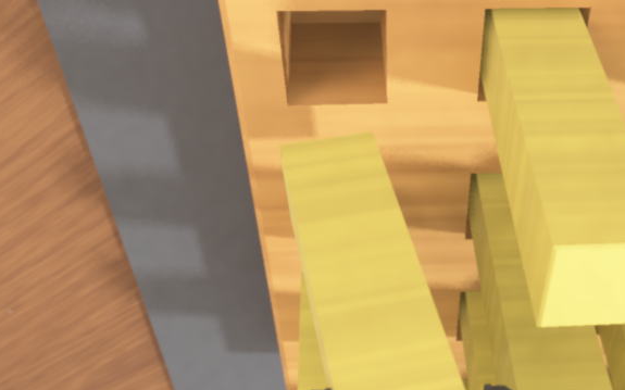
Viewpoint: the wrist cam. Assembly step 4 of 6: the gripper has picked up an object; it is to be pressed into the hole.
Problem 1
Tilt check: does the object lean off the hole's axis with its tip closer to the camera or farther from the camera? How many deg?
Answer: 1.3° farther

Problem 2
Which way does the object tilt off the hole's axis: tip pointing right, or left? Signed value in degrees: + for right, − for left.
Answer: -9.8

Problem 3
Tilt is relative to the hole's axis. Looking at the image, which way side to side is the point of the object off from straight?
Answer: Left

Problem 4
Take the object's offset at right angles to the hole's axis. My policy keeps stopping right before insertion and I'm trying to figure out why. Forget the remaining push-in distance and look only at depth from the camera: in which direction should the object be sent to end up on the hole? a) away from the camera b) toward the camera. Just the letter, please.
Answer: b
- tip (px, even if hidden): (329, 174)
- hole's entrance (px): (334, 59)
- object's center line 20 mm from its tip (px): (351, 250)
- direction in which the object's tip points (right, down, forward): [-0.25, -0.73, 0.64]
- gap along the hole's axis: 18.4 mm
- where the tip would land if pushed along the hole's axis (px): (329, 112)
